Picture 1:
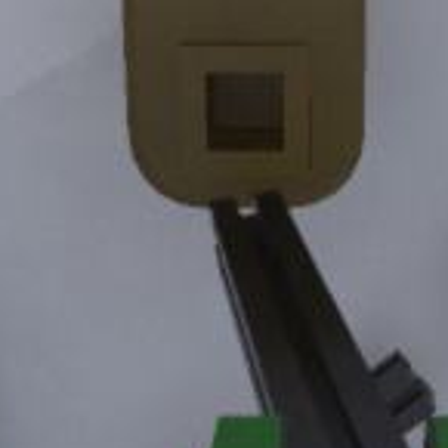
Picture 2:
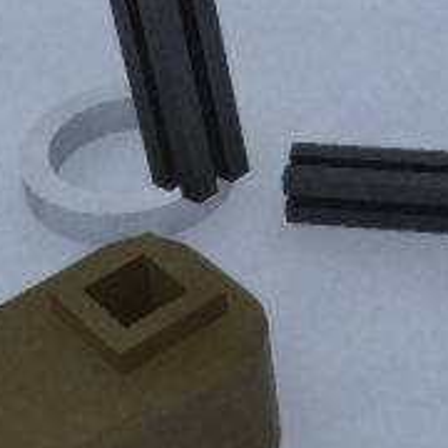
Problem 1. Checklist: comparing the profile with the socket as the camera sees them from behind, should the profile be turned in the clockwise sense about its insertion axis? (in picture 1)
Yes
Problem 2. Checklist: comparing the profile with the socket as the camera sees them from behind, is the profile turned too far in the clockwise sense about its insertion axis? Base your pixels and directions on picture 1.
No
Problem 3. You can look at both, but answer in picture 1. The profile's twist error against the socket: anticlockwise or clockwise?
The twist error is anticlockwise.
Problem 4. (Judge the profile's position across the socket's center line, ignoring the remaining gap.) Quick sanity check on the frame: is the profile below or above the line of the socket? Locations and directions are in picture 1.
Below
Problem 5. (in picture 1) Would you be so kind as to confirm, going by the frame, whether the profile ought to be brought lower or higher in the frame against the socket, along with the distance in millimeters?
Higher, 14 mm
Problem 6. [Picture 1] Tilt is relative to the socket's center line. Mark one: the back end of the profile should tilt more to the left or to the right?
left
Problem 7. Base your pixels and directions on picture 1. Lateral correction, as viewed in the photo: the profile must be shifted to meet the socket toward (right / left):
Left
